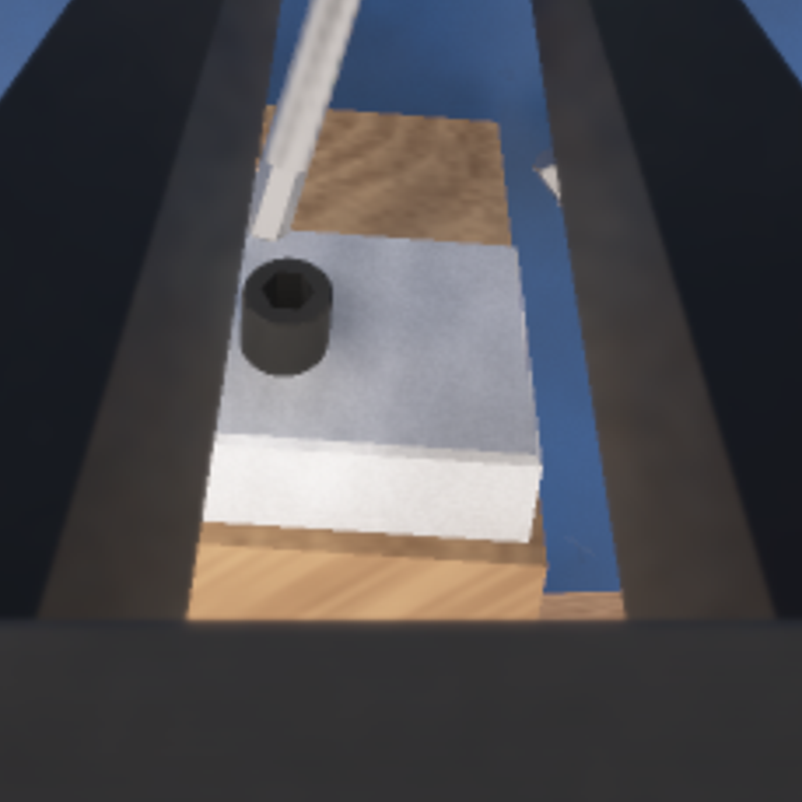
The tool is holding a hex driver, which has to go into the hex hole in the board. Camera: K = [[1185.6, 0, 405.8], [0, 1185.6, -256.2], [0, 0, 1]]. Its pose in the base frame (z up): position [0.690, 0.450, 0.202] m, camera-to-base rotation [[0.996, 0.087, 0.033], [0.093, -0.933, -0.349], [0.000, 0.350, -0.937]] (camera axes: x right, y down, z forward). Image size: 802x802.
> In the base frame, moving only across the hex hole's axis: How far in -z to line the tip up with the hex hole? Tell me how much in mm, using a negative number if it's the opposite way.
1.5
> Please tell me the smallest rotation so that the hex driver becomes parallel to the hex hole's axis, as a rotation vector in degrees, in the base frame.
[16, 0, 12]
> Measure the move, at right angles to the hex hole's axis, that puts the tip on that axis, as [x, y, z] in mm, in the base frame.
[3.7, 0.0, -1.5]
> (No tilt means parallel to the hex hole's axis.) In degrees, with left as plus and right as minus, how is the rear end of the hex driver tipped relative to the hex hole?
-13°
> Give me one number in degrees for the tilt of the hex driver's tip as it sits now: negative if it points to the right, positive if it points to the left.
+13°
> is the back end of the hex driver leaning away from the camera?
yes
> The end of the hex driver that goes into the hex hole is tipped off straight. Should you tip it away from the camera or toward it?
away
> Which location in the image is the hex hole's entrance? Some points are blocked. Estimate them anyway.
(288, 290)
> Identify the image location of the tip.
(264, 230)
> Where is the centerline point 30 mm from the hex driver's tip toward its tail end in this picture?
(330, 16)
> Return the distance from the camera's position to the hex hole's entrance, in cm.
17.8 cm
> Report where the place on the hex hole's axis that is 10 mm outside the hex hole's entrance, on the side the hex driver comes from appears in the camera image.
(292, 232)
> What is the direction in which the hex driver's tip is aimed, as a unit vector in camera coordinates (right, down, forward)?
[-0.30, 0.95, 0.07]
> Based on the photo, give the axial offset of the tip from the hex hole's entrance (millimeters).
11.4 mm
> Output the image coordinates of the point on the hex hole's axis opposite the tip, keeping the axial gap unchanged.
(293, 224)
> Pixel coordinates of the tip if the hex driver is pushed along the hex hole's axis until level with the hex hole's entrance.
(259, 297)
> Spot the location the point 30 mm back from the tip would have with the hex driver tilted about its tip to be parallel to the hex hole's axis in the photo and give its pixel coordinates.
(276, 37)
